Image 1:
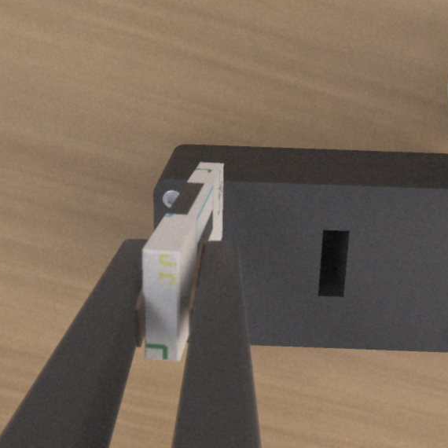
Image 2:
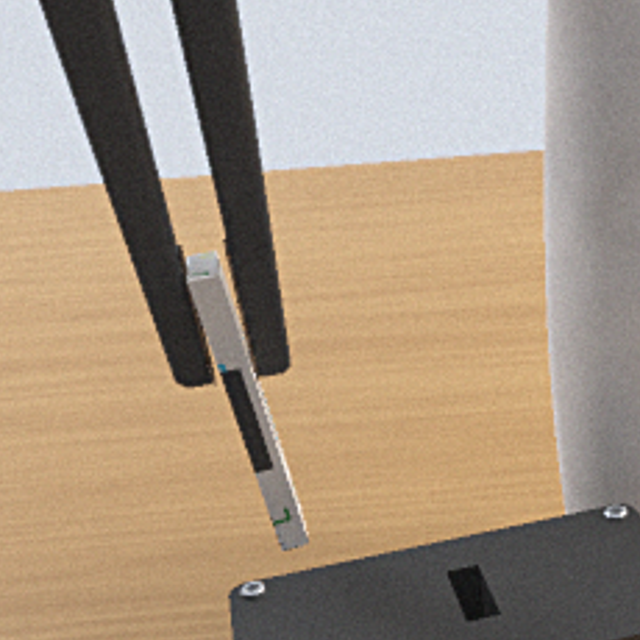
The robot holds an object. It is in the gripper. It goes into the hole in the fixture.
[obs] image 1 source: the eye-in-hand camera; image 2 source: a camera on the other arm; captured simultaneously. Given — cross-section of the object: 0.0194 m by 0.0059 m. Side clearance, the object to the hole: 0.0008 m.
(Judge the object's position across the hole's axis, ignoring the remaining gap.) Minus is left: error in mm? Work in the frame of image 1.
-32 mm
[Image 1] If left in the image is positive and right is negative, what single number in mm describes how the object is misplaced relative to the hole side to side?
+32 mm
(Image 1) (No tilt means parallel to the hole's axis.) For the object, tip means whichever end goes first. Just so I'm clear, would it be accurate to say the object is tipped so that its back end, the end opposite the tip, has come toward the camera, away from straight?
Yes
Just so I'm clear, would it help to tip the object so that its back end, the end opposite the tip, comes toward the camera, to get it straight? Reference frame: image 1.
No
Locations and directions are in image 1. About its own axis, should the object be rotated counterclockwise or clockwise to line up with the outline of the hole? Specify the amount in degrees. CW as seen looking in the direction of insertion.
0°
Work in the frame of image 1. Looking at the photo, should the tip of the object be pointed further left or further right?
It should be pointed further left.
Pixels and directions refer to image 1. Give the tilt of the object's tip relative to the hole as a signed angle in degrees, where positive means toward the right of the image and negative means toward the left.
+3°
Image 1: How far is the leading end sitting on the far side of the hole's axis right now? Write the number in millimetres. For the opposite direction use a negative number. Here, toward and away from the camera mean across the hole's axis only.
-26
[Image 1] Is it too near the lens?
Yes
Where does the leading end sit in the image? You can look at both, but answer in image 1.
(211,199)
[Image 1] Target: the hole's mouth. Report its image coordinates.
(333,264)
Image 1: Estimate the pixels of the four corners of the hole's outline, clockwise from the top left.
(323,229), (349,230), (343,297), (317,296)
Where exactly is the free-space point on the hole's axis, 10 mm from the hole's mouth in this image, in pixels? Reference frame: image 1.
(338,281)
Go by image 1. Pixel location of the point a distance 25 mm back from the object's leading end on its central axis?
(194,234)
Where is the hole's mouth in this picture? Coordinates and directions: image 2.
(472,592)
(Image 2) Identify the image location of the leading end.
(292,529)
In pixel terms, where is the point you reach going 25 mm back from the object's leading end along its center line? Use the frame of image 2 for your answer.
(256,423)
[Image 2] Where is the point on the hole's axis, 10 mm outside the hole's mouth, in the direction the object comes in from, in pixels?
(467,553)
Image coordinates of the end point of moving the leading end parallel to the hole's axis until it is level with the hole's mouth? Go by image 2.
(303,572)
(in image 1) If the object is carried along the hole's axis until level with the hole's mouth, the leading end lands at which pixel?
(214,184)
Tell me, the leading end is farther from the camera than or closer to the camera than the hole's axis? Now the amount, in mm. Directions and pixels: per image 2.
21 mm farther
